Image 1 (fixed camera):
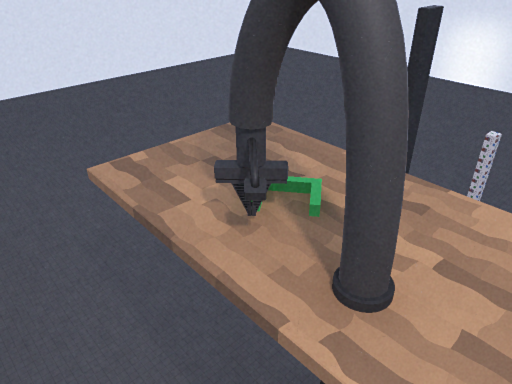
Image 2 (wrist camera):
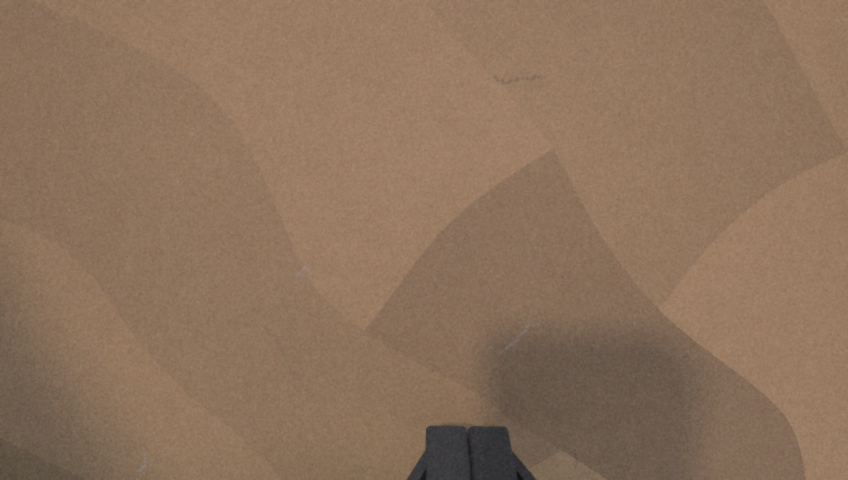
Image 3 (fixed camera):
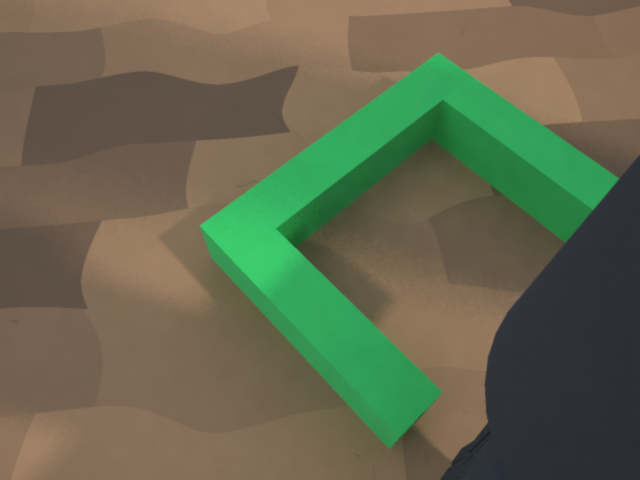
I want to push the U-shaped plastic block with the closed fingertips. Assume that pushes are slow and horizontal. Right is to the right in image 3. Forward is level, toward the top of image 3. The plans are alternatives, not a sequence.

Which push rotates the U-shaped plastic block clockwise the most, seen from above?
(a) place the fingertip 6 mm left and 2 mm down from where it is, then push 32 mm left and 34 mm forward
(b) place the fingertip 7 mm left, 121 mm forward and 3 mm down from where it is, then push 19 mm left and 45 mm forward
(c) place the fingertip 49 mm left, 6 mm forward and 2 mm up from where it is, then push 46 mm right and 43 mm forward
(a)

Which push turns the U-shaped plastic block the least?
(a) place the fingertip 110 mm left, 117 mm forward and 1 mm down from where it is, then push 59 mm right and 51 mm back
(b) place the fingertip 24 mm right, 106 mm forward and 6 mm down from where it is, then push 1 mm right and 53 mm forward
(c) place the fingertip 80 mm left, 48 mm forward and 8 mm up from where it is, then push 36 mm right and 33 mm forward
(c)

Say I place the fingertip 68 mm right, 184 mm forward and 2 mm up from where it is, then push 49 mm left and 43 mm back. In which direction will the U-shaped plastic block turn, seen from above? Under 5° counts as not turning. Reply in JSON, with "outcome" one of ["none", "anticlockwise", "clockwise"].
{"outcome": "none"}

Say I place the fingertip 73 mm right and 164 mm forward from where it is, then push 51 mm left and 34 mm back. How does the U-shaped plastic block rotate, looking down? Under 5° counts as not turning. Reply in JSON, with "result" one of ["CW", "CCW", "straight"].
{"result": "straight"}

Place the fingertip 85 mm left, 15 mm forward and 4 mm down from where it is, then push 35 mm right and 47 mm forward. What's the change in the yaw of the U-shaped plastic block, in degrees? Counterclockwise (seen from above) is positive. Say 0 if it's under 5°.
0

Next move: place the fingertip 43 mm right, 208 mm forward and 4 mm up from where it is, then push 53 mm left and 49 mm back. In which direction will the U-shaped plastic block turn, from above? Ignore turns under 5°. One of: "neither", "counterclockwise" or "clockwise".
counterclockwise

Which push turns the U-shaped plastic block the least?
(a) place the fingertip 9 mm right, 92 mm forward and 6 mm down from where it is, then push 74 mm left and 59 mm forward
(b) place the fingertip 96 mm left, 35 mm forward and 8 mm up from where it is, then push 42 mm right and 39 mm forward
(b)

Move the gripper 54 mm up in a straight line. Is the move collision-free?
Yes.

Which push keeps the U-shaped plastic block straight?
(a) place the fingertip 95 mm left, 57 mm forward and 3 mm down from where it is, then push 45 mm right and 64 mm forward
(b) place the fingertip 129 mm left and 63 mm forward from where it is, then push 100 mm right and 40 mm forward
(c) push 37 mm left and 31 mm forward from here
(b)
